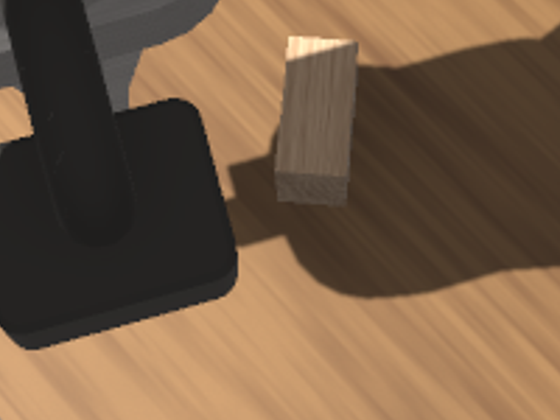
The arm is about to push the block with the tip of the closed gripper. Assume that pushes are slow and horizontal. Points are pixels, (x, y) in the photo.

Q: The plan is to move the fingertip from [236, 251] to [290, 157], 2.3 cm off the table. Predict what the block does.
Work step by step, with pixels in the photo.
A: In the photo, it goes mostly up.
The center of mass is at [317, 121]. Projected to the push's height, it's at [317, 112].
The push's line passes through the center of mass.
Pushing up, through the center of mass, slides it with almost no turn.
Answer: It slides along with almost no turn.
